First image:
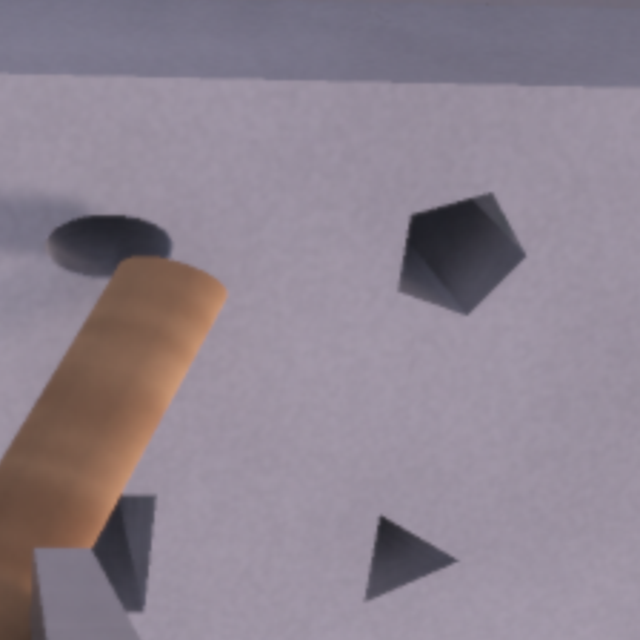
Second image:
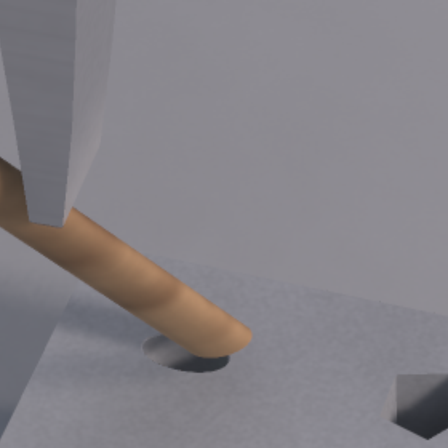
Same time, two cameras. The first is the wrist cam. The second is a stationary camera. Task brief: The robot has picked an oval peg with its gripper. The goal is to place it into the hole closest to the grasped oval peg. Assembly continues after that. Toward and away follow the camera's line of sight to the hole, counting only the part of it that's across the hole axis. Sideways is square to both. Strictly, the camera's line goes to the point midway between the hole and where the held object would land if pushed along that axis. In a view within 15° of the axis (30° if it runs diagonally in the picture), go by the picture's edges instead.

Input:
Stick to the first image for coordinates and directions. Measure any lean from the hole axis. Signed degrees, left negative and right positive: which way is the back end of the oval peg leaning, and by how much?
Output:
-33°

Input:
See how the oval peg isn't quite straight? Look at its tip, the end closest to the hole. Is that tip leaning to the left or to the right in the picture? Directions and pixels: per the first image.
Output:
Right

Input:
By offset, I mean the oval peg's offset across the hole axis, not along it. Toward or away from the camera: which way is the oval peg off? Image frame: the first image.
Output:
Away from the camera

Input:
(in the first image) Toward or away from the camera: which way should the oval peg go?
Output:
Toward the camera

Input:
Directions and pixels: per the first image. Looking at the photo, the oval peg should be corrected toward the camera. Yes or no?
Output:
Yes

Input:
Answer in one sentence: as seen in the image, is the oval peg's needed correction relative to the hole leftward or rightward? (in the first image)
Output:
Its needed correction is leftward.

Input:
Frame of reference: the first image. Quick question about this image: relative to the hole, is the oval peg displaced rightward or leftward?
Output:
It's displaced rightward.

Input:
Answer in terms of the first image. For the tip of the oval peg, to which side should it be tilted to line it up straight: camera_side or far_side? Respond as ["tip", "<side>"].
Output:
["tip", "far_side"]

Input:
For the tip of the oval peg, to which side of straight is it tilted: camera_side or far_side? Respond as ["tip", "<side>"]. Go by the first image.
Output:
["tip", "camera_side"]

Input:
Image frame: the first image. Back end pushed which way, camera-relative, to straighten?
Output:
Toward the camera.
